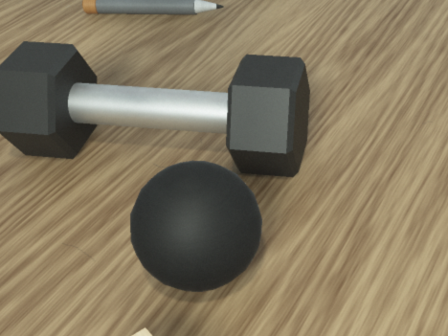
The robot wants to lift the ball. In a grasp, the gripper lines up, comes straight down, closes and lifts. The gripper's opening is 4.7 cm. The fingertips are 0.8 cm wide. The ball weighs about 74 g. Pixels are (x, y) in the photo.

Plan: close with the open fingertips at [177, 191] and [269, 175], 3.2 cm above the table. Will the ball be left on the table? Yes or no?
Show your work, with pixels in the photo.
Way in: a finger hits the ball at [172, 167].
Answer: Yes
